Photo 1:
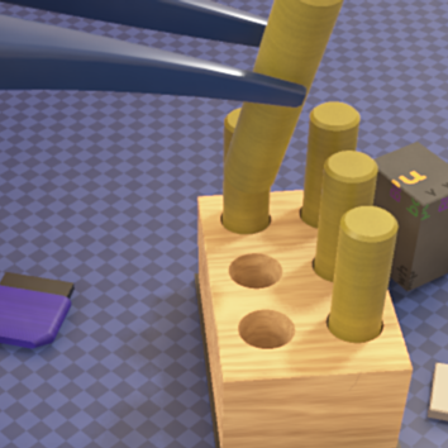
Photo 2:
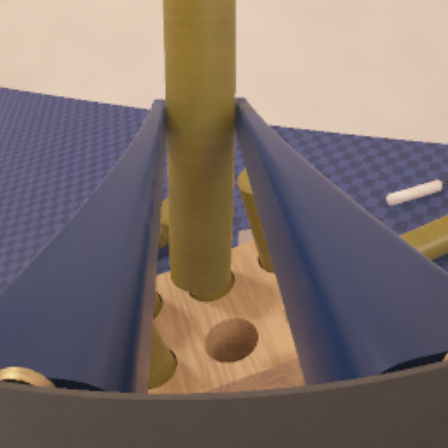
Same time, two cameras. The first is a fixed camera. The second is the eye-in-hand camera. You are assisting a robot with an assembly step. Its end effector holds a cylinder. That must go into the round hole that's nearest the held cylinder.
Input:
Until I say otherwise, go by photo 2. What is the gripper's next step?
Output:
Tilt the cylinder's upper end 18° left and 8° towards the camera, pivoting on its tip. Shift the cylinder 1.4 mm right and 3.9 mm away from the camera. Then guide it straight in.
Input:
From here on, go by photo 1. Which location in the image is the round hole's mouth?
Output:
(255, 270)
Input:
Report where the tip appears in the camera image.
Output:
(248, 174)
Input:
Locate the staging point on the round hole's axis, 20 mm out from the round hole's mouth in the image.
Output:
(257, 232)
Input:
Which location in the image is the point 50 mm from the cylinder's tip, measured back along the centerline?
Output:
(280, 82)
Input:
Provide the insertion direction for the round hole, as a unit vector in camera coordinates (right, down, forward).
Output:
[0.03, 0.68, 0.73]
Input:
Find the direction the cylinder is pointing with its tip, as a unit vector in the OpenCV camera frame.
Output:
[-0.14, 0.43, 0.89]
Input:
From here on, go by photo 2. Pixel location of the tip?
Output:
(200, 278)
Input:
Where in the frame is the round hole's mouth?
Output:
(231, 340)
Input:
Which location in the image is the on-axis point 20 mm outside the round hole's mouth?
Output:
(219, 313)
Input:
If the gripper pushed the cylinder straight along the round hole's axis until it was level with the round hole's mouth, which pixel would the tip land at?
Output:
(231, 348)
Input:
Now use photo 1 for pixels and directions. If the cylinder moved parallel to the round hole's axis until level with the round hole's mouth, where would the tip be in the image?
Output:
(245, 269)
